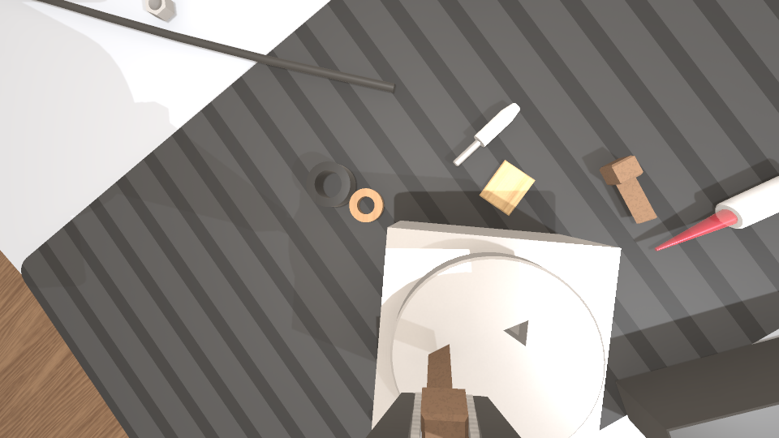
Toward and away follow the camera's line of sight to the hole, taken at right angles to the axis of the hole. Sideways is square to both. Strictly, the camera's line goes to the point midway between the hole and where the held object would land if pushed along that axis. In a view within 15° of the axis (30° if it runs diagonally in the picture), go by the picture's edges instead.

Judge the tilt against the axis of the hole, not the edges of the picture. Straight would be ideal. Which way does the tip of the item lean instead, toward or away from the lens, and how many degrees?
Toward the lens, 7°
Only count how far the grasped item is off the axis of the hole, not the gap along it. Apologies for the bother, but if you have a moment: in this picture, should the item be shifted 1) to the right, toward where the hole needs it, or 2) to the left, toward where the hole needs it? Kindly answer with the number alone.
1
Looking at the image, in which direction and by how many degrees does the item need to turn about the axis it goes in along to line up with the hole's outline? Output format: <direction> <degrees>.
clockwise 7
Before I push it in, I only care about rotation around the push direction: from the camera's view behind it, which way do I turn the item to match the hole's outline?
Clockwise
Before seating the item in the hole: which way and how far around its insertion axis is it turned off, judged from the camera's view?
counterclockwise 7°
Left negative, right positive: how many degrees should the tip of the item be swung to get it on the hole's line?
-4°
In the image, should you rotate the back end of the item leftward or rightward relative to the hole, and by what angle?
Rightward, 4°
